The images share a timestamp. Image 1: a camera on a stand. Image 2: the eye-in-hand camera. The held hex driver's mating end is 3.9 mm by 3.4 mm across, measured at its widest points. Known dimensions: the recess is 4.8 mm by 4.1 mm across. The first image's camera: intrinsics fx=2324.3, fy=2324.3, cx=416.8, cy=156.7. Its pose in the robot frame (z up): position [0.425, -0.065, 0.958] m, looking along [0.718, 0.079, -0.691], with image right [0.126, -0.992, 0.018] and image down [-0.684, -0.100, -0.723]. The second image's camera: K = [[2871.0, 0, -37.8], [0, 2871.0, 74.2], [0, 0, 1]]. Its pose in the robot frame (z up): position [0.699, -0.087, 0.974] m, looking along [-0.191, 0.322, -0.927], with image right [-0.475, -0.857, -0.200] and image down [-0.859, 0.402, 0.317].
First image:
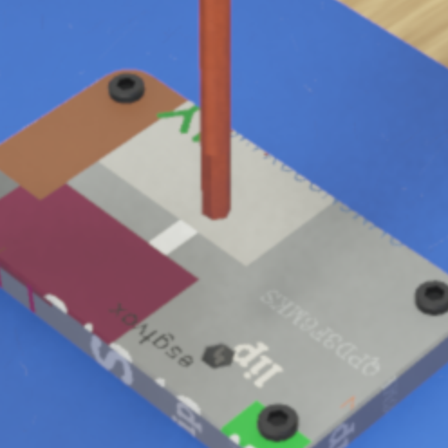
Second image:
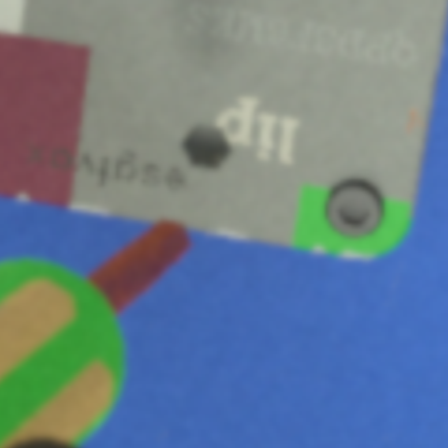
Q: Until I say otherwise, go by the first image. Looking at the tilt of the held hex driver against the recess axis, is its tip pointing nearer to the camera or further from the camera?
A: nearer

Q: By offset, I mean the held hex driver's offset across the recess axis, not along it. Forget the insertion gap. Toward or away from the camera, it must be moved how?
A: Toward the camera

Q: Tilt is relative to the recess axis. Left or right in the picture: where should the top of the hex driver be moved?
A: Left
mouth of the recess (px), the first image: (218, 355)
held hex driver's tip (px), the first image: (216, 213)
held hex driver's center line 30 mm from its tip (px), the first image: (214, 7)
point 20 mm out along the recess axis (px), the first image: (212, 253)
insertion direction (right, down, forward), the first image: [-0.02, 0.72, 0.69]
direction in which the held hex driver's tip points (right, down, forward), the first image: [-0.04, 0.85, 0.53]
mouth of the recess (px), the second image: (206, 147)
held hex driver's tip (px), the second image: (170, 239)
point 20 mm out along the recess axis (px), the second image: (179, 224)
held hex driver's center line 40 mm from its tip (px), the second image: (45, 342)
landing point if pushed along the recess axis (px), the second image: (207, 135)
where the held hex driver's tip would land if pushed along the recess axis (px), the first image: (224, 350)

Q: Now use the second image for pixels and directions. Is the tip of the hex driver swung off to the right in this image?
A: Yes.

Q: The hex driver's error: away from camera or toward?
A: Toward the camera.

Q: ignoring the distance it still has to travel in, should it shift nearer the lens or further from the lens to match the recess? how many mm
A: further from the lens, 1.1 mm
